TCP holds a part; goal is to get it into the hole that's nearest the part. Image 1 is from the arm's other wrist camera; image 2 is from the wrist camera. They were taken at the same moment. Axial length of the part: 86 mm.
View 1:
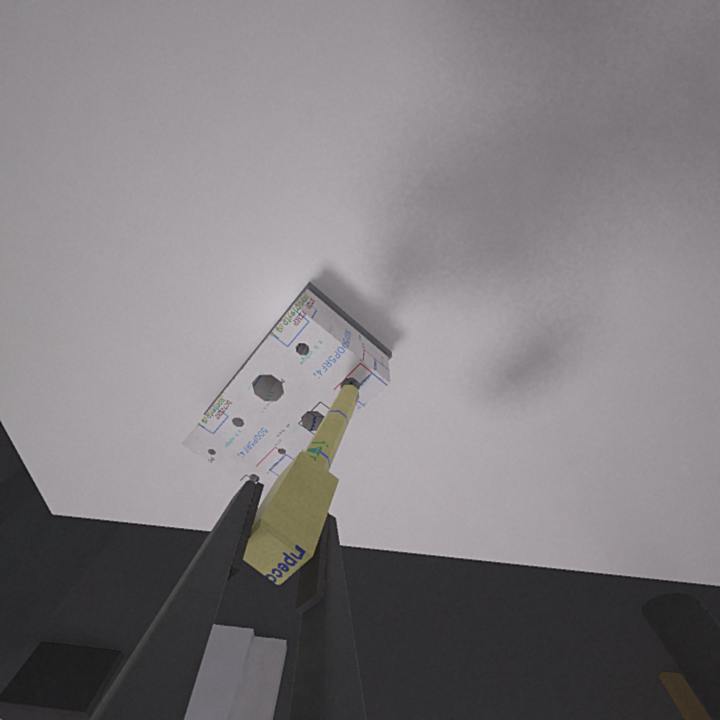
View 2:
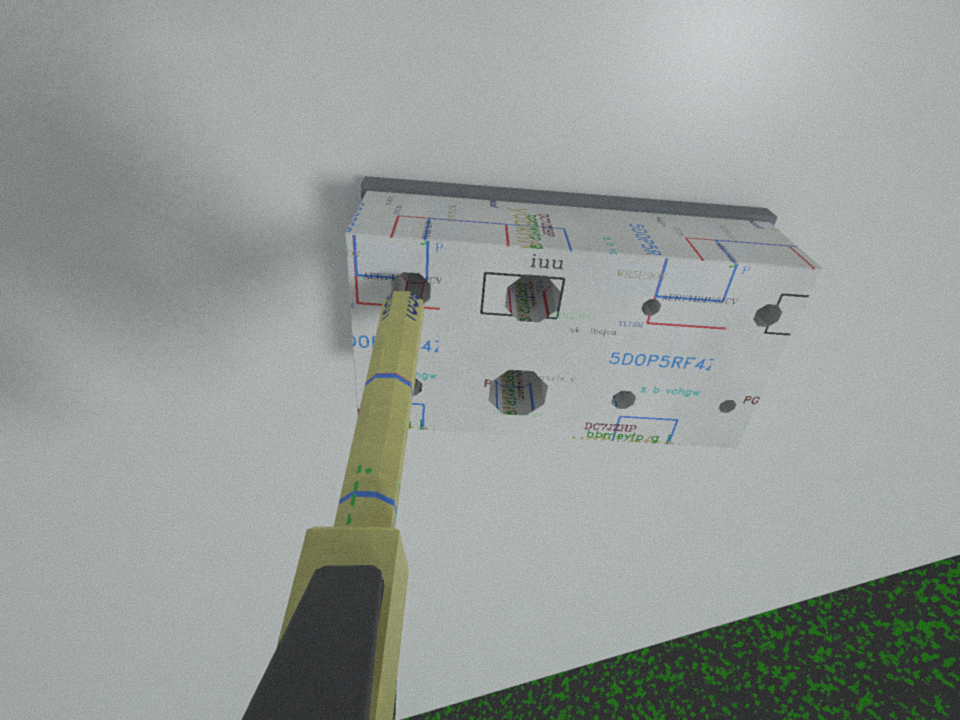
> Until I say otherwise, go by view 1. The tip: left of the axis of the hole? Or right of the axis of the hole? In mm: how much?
right, 0.4 mm
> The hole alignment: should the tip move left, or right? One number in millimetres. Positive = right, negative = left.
-0.4
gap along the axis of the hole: 8.2 mm
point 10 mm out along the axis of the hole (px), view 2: (406, 310)
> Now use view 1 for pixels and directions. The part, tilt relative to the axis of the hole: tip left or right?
right
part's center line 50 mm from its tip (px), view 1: (318, 457)
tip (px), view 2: (404, 306)
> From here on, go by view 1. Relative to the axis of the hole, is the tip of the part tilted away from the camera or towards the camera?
away
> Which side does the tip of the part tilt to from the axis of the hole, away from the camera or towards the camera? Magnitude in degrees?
away, 6.0 deg
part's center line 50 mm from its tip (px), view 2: (370, 493)
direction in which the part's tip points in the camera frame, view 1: [0.20, -0.32, 0.93]
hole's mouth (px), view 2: (410, 290)
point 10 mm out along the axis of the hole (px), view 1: (348, 396)
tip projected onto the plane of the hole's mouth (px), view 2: (407, 290)
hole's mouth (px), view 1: (349, 386)
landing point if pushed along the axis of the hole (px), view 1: (350, 385)
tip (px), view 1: (349, 393)
